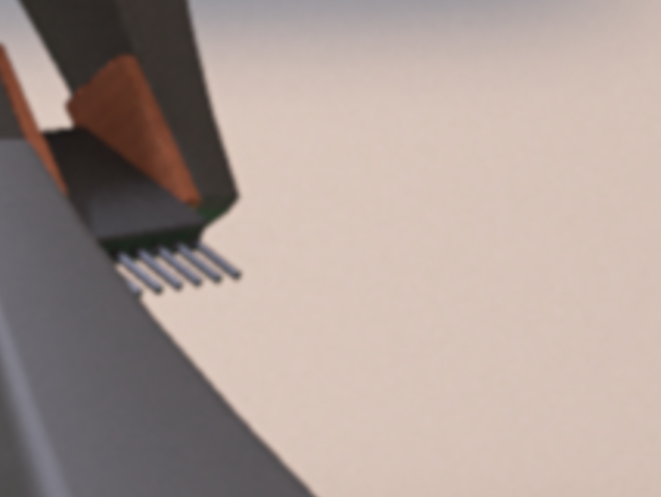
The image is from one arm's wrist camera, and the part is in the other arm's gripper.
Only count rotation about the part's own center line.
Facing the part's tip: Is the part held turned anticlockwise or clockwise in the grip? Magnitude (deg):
Anticlockwise, 8.5°
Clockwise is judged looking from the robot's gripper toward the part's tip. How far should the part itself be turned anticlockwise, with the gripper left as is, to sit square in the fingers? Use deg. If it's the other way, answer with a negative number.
8.5
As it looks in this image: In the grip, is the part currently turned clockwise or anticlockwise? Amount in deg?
Anticlockwise, 8.5°
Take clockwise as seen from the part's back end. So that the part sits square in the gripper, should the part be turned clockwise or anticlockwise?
Anticlockwise
